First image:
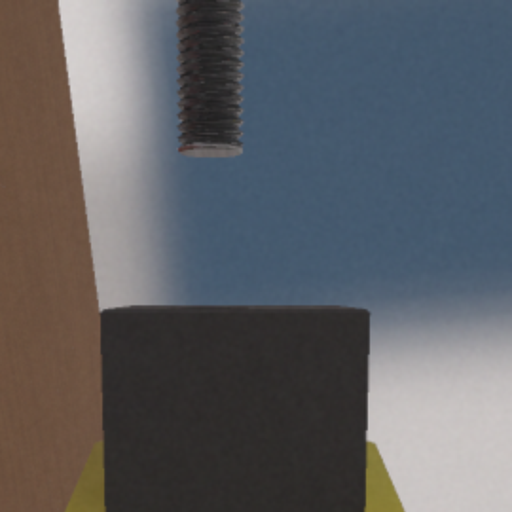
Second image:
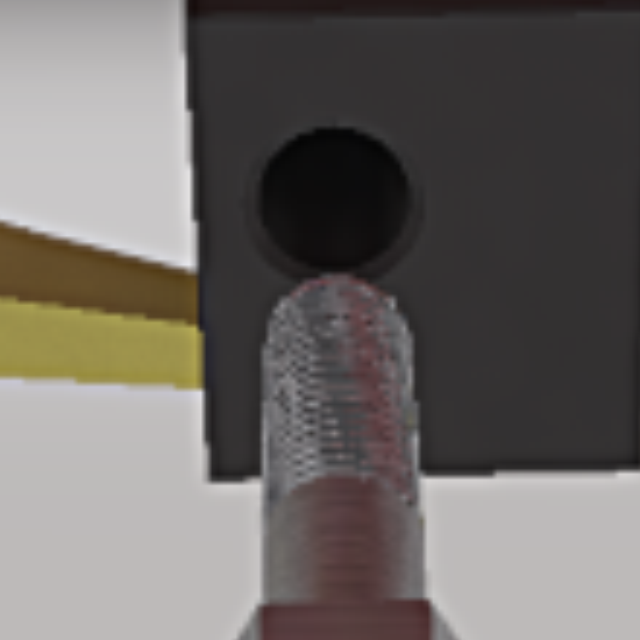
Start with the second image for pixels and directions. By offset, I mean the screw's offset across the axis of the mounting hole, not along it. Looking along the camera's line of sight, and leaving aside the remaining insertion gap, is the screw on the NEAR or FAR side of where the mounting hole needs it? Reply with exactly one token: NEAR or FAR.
FAR
